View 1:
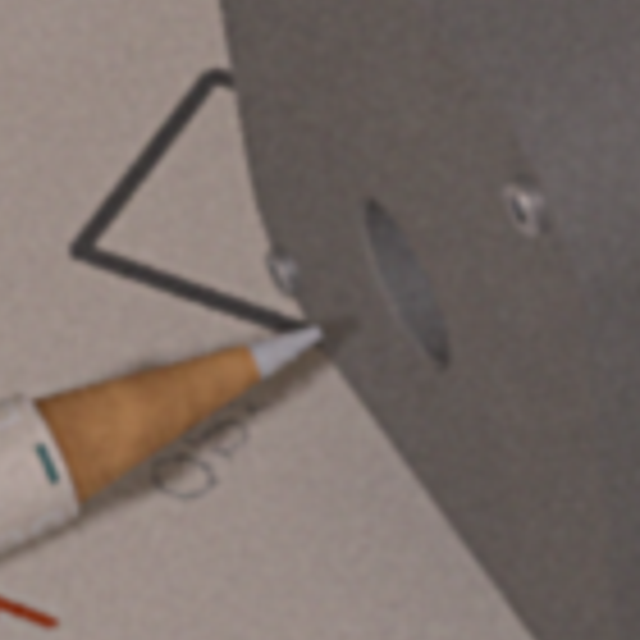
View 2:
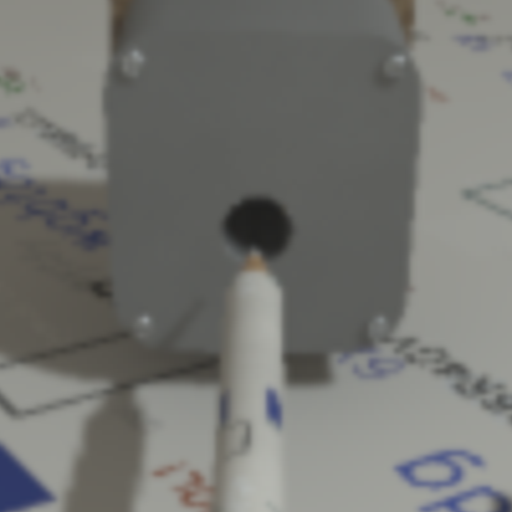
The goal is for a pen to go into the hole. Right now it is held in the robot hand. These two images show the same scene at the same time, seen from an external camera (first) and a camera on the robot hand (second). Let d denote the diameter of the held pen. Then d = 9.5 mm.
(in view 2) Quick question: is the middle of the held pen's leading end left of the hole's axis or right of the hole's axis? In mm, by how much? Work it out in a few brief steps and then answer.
Leading end at (254, 251), hole at (256, 231)
Gap along the axis ≈ 6.7 mm
Pushed straight in, it lands at (254, 237)
Its miss has a component of 2.2 px left
Scale that way ≈ 5.38 px/mm
Offset = 2.2 / 5.38 = 0.4 mm
So: left, 0.4 mm
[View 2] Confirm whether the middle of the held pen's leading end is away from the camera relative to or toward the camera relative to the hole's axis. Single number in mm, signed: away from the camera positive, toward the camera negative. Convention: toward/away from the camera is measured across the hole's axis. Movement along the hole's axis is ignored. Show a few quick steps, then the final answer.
View 2: leading end at (254, 251), hole at (256, 231)
View 1: leading end at (318, 332), hole at (403, 284)
Let g be the gap along the axis, d the offset away from view 2's camera, and s the offset to the right in view 2
s ≈ -0.4 mm
In view 2 it looks 3.6 mm out along the axis: 0.35 g + 0.94 d = 3.6
In view 1 it looks 6.8 mm out along the axis: 0.97 g + 0.19 d - 0.16 s = 6.8
Solving: g = 6.7 mm, d = 1.3 mm
So: 1.3
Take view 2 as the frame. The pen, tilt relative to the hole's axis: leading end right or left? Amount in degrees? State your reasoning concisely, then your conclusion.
Leading end at (254, 251)
50 mm back along its center line: (251, 372)
If it were straight, that would be at (254, 374)
The difference has a component of 3.3 px left
At about 6.61 px/mm, that's 3.3 / 6.61 = 0.5 mm
Its back end leans asin(0.5 / 50) = 1° that way, so its leading end points right
So: right, 1 degree
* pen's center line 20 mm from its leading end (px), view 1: (60, 450)
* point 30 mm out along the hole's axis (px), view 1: (19, 465)
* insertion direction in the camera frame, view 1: [0.85, -0.40, 0.33]
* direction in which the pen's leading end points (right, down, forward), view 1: [0.86, -0.39, 0.33]
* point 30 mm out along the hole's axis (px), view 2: (257, 296)
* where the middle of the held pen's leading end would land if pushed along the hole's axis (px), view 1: (402, 292)
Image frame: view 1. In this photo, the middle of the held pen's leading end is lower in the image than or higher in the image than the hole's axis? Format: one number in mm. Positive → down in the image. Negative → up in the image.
0.5
